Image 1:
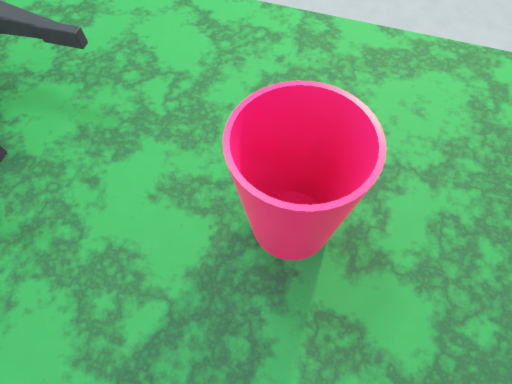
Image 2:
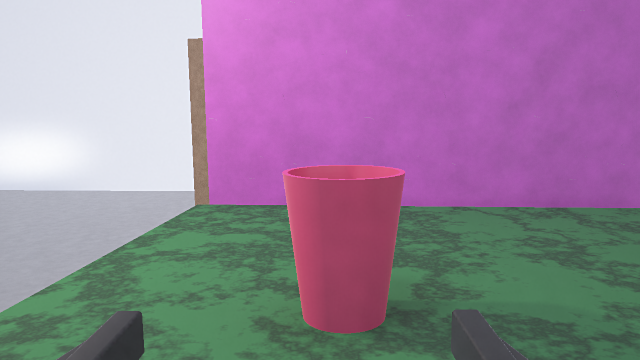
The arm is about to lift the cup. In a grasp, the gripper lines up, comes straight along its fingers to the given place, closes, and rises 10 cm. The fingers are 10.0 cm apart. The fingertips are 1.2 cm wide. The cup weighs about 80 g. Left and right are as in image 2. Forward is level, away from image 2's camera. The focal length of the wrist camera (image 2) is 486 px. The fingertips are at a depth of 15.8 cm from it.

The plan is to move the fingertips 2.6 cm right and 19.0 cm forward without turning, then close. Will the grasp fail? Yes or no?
No

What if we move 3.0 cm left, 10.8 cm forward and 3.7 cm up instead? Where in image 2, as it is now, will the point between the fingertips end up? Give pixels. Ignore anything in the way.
(248, 176)

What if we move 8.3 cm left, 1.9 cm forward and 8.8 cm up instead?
(51, 62)

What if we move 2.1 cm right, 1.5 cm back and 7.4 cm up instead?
(366, 98)

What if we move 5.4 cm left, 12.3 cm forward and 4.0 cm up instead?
(210, 168)

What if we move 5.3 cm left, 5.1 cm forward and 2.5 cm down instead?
(181, 335)

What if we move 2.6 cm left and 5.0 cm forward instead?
(242, 280)

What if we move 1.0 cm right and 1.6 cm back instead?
(328, 355)
